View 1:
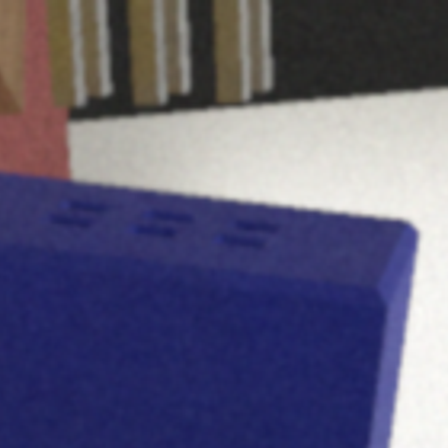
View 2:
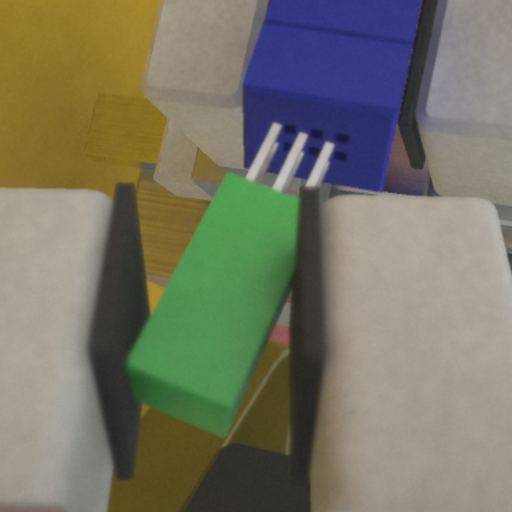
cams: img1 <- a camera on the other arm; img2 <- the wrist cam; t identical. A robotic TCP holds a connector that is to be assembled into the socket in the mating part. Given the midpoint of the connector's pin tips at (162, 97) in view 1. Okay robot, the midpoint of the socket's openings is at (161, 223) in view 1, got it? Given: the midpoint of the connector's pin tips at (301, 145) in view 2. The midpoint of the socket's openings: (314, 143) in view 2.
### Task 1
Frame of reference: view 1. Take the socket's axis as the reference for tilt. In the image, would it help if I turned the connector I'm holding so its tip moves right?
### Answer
No
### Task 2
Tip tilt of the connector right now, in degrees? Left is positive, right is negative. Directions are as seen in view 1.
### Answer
-8°
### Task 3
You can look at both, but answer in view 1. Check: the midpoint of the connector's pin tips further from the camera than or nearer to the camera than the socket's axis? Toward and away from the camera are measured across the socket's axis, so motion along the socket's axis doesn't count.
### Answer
further
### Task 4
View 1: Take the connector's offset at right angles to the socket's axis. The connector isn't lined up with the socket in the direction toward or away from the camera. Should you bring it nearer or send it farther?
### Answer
Nearer
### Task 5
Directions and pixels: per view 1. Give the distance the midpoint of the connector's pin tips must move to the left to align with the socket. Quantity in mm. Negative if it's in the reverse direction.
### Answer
-0.3
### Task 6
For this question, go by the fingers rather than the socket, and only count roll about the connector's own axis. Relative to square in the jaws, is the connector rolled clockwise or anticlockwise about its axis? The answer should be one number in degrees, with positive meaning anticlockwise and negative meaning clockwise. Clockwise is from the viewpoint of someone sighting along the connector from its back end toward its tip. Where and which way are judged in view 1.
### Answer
-5
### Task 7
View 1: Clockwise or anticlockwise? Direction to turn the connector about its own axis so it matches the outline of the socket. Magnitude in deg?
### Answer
anticlockwise, 6°
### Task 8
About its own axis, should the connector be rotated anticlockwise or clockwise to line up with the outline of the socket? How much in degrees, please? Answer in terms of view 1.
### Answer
anticlockwise, 6°
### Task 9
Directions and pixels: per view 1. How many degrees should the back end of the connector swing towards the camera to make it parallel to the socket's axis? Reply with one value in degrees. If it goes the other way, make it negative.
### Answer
1
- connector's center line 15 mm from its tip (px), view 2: (239, 272)
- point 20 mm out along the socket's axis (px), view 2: (268, 317)
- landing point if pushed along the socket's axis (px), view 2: (308, 120)
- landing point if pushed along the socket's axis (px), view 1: (153, 203)
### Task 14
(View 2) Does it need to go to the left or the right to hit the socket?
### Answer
right
